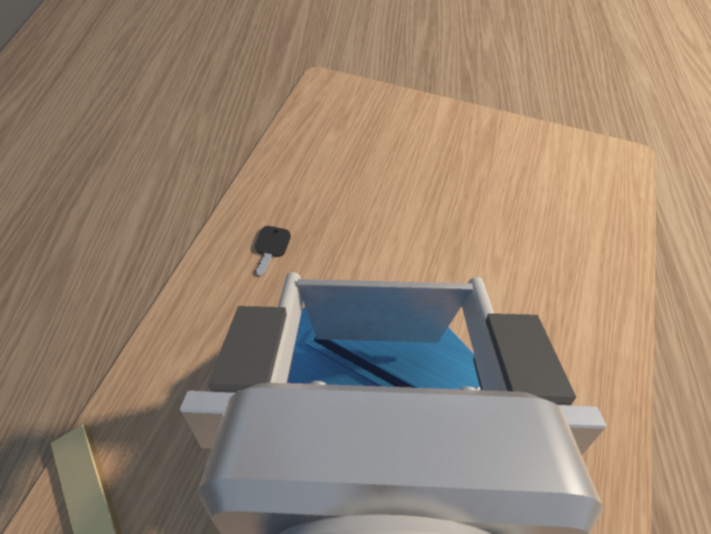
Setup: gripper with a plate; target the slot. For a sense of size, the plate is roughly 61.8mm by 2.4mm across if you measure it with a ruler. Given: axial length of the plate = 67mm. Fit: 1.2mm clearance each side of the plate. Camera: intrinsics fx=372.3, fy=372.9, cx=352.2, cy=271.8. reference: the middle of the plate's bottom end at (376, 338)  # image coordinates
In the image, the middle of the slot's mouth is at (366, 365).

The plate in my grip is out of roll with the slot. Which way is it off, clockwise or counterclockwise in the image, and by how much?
Counterclockwise, by 27°.
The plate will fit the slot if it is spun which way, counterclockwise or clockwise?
clockwise
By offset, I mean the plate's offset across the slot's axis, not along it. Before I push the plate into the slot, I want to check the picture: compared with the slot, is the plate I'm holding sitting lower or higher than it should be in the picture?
higher
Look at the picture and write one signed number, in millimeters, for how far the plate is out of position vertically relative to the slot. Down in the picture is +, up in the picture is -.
-10.8 mm
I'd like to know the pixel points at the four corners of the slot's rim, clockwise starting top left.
(316, 332), (423, 391), (419, 400), (312, 340)
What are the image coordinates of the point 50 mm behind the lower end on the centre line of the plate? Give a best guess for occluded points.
(381, 302)
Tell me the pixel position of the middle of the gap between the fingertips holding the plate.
(382, 289)
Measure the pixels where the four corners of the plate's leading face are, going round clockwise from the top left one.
(317, 334), (436, 338), (437, 343), (317, 339)
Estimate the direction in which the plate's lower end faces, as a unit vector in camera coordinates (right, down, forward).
[0.02, 0.45, 0.89]
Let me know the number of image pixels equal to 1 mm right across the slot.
1.9
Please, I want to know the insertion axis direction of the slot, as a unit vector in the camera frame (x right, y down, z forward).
[0.01, 0.45, 0.89]
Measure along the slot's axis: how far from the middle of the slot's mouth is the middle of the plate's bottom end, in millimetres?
Can't tell exactly from nearly end-on: roughly 4 to 26 mm. A side view would settle it.
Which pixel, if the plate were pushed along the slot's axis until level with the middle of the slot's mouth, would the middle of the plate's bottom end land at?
(375, 345)
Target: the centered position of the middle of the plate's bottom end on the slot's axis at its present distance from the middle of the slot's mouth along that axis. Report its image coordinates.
(366, 359)
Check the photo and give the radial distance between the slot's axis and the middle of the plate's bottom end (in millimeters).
12.1 mm
